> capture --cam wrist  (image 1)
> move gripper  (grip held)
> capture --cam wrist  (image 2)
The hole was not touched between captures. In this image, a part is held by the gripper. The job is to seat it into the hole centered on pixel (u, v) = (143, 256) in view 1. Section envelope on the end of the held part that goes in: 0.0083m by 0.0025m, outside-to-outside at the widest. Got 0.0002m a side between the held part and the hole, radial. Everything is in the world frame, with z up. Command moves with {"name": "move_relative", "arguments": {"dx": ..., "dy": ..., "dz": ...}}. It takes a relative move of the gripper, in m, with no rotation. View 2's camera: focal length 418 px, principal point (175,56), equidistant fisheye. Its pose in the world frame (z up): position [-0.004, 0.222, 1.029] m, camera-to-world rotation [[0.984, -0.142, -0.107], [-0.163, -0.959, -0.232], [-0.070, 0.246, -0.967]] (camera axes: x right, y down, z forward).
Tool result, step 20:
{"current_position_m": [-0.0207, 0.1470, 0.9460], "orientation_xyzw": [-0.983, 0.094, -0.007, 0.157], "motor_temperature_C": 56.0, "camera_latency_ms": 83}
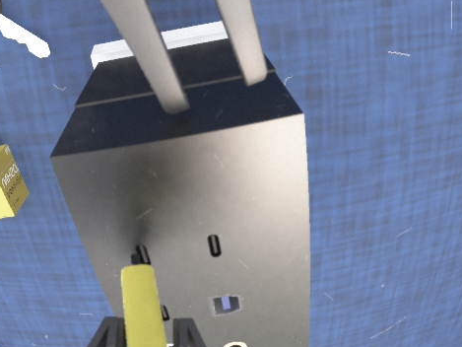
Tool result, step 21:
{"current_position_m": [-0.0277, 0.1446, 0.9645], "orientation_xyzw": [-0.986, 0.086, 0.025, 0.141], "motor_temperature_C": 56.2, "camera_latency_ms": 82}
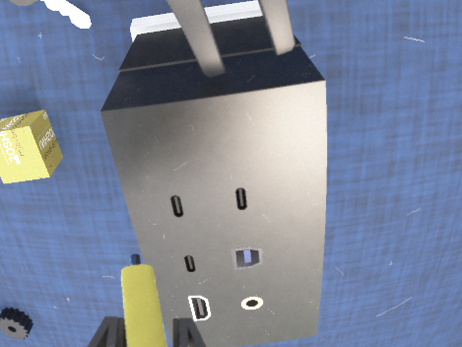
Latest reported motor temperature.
56.2 C
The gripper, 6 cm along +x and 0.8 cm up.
{"name": "move_relative", "arguments": {"dx": 0.0600, "dy": 0.0000, "dz": 0.0080}}
